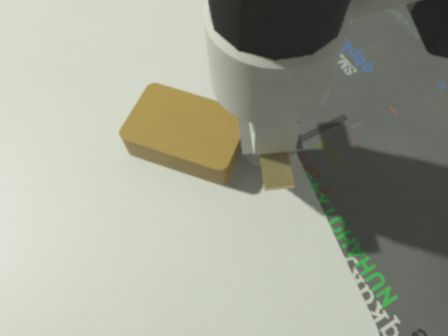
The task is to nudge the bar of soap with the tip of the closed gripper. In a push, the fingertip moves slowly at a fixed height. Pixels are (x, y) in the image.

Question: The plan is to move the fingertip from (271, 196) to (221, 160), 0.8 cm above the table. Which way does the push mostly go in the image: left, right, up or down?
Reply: left

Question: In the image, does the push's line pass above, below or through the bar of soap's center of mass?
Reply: Through it

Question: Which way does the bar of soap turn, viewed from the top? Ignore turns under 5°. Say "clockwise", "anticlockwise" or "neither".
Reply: neither
